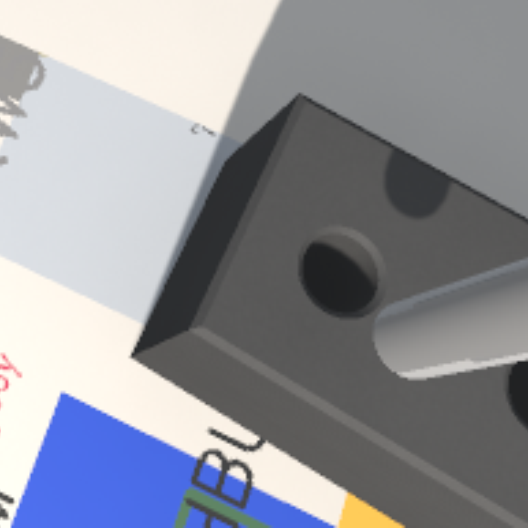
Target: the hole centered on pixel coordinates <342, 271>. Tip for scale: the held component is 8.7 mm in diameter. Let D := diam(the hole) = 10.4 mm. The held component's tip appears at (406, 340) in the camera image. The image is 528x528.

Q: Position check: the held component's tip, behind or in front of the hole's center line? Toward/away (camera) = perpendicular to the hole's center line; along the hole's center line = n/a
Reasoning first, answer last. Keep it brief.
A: Tip at (406, 340), hole at (342, 271)
Gap along the axis ≈ 17.6 mm
Pushed straight in, it lands at (355, 353)
Its miss has a component of 21.2 px toward the viewer
Scale that way ≈ 7.08 px/mm
Offset = 21.2 / 7.08 = 3.0 mm
=> In front
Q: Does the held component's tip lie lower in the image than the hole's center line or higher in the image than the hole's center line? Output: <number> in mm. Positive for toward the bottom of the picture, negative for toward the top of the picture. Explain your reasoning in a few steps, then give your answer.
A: Tip at (406, 340), hole at (342, 271)
Gap along the axis ≈ 17.6 mm
Pushed straight in, it lands at (355, 353)
Its miss has a component of 81.8 px toward the bottom of the picture
Scale that way ≈ 8.2 px/mm
Offset = 81.8 / 8.2 = 10.0 mm
=> 10.0
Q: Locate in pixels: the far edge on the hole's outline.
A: (376, 260)
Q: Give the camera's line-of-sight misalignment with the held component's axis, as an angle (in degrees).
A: 23°
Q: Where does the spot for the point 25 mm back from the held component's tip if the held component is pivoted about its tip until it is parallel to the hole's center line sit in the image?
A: (501, 316)
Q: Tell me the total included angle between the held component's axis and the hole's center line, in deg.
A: 0°
